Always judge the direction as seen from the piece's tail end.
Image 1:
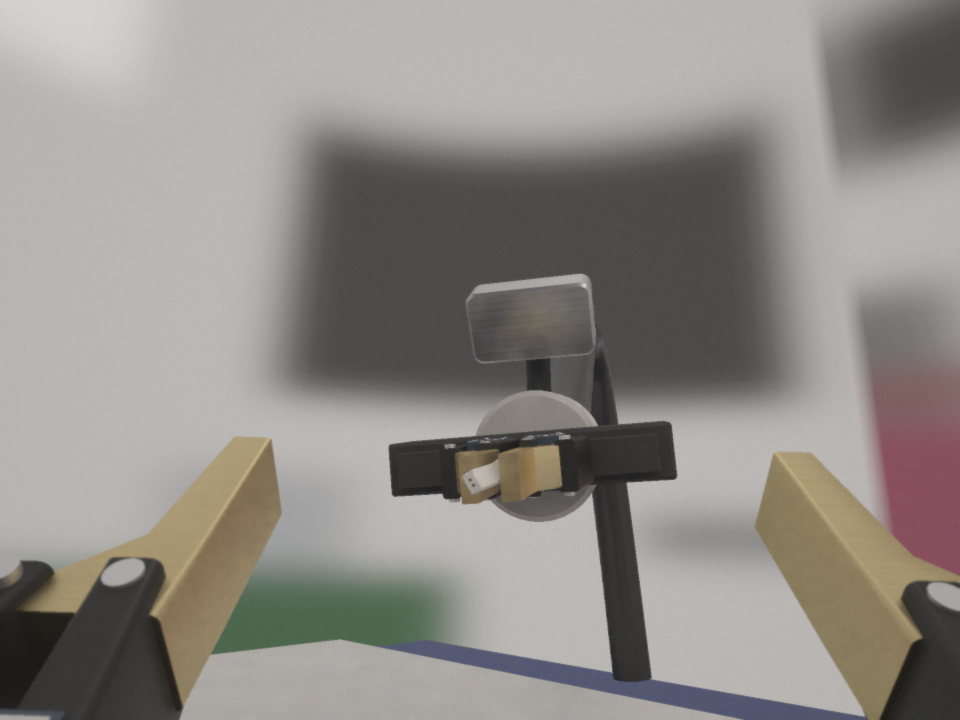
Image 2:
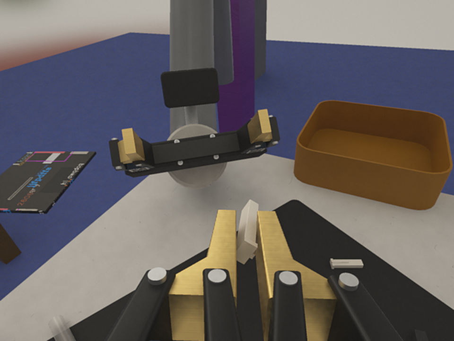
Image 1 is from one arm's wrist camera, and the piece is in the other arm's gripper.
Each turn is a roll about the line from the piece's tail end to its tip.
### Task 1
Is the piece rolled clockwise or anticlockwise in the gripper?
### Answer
Clockwise
